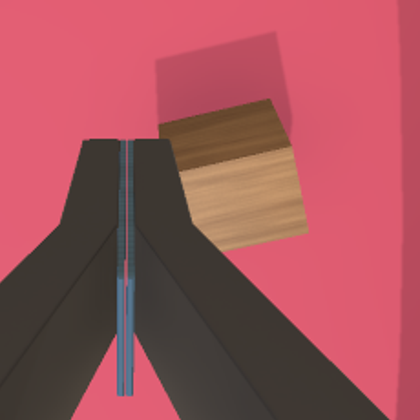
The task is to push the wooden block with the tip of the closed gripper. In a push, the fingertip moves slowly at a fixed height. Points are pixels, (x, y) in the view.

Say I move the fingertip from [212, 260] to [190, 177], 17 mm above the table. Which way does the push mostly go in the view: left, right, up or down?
up

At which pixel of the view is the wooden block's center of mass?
[229, 175]

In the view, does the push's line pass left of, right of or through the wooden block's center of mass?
Left of it

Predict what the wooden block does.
It slides, and turns clockwise by about 35° (seen from above).
